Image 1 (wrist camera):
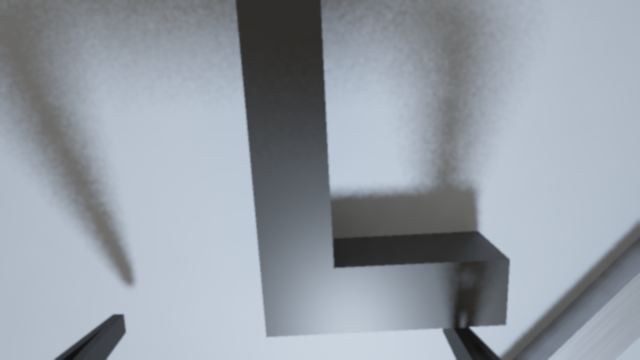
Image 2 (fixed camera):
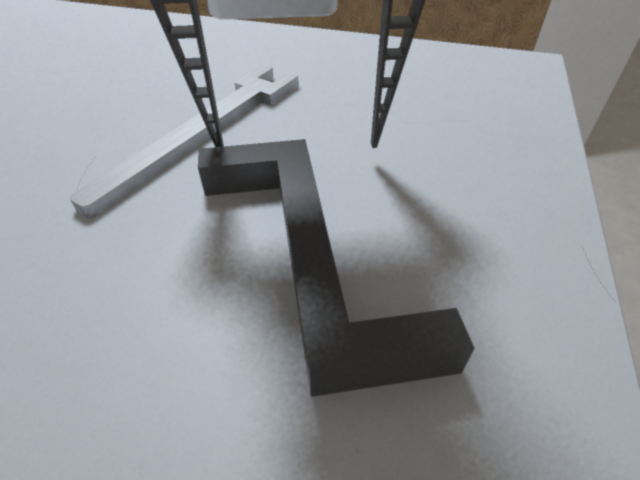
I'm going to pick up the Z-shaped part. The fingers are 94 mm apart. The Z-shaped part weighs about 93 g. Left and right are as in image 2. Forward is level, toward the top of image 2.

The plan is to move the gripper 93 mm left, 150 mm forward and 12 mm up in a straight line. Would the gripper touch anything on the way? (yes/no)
no
